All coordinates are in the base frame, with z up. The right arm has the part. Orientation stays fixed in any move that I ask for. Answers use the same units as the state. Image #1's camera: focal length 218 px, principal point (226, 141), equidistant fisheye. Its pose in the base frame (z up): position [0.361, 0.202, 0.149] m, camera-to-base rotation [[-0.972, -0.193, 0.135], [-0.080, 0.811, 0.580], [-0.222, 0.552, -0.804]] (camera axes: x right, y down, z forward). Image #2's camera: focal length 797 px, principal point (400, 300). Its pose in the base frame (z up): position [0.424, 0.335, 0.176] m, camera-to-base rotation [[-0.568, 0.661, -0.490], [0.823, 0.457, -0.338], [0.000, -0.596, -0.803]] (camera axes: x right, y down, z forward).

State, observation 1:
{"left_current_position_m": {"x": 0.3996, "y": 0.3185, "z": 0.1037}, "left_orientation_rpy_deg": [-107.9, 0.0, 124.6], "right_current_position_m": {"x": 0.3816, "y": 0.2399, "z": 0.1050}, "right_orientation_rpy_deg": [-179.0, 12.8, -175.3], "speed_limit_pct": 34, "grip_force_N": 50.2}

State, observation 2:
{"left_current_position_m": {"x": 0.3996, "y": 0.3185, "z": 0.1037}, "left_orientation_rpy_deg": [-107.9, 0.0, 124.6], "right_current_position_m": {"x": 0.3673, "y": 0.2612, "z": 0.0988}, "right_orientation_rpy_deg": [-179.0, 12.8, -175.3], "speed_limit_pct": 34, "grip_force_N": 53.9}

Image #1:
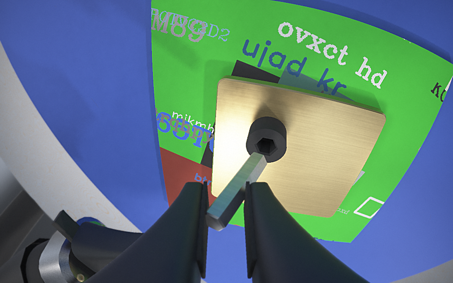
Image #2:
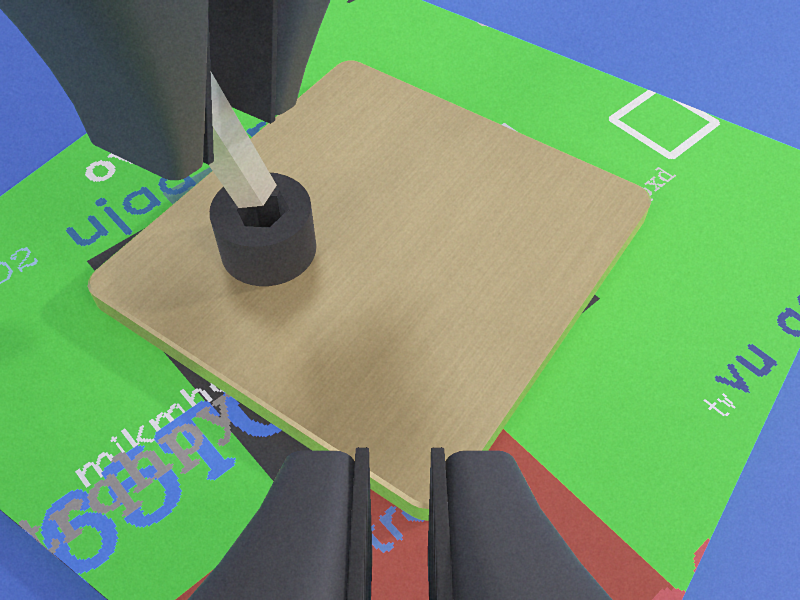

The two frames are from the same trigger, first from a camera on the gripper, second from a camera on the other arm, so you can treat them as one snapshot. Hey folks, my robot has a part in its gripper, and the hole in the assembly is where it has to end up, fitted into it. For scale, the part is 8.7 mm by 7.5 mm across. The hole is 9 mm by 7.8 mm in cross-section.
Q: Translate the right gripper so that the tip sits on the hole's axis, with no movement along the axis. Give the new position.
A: {"x": 0.3649, "y": 0.2593, "z": 0.0988}
